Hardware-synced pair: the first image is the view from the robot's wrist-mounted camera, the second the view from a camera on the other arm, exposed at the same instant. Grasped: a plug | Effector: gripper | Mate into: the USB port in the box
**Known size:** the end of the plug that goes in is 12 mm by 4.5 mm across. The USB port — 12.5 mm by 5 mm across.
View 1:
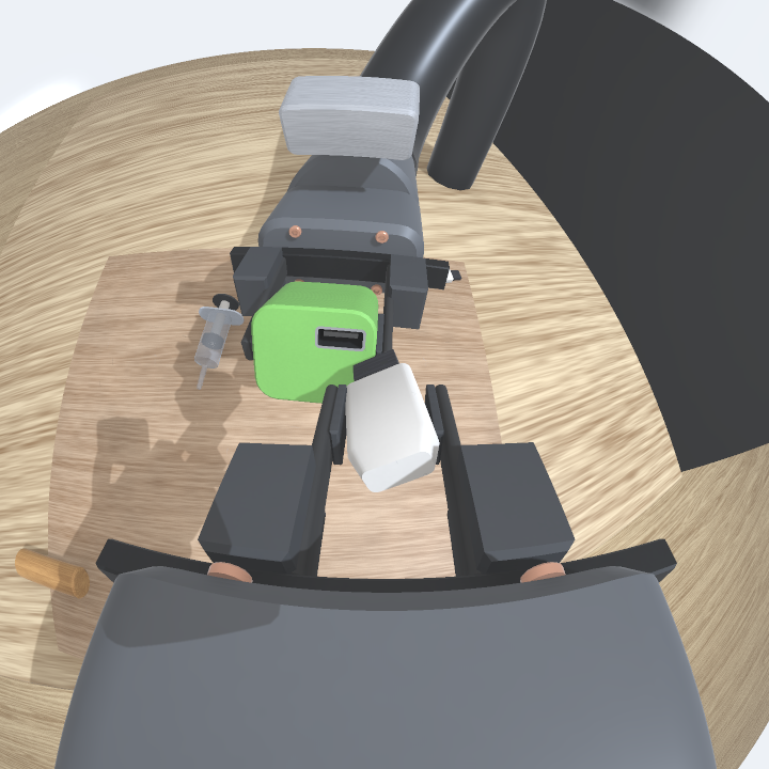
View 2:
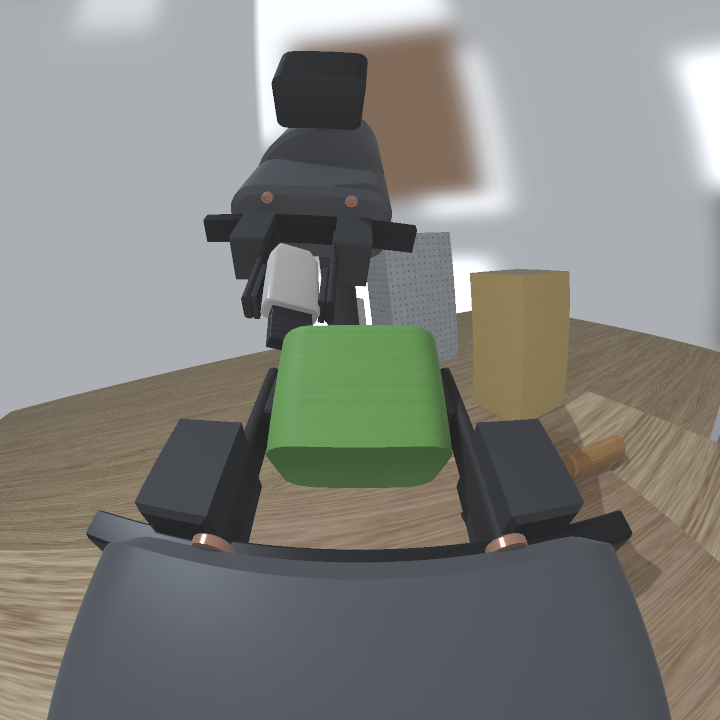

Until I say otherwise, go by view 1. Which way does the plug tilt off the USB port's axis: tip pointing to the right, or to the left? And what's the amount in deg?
left, 7°
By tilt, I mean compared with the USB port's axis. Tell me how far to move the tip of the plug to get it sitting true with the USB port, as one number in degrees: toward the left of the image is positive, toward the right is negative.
-7°
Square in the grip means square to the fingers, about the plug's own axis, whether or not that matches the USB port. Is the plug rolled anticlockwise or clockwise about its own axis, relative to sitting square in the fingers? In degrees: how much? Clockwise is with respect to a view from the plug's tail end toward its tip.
anticlockwise, 21°
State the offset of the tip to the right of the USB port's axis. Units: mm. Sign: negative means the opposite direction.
+10.7
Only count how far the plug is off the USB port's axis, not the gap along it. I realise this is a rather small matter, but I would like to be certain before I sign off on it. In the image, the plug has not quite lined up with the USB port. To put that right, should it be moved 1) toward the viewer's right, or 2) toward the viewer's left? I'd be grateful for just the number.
2
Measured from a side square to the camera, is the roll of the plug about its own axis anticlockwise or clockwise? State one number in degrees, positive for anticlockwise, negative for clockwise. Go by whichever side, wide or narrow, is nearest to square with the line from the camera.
+12
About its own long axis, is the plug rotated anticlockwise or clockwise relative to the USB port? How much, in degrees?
anticlockwise, 27°
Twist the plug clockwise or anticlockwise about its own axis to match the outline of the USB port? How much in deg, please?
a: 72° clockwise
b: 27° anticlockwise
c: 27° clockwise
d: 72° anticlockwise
c
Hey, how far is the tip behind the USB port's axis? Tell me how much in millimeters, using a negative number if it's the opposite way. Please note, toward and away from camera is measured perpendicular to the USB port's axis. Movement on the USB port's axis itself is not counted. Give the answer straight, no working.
+4.0
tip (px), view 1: (375, 363)
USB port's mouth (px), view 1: (340, 338)
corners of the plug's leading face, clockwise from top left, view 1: (352, 365), (393, 348), (399, 362), (358, 378)
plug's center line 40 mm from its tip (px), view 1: (397, 465)
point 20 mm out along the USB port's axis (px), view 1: (330, 372)
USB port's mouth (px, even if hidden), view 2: (325, 346)
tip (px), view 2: (289, 346)
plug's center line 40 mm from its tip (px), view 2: (293, 256)
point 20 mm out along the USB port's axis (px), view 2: (330, 290)
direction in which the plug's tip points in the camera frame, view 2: [0.11, 0.80, -0.58]
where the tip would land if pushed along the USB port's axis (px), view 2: (287, 358)
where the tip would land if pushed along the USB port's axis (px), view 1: (376, 357)
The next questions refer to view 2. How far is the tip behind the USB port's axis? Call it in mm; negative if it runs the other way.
+6.8
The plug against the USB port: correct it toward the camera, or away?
toward the camera
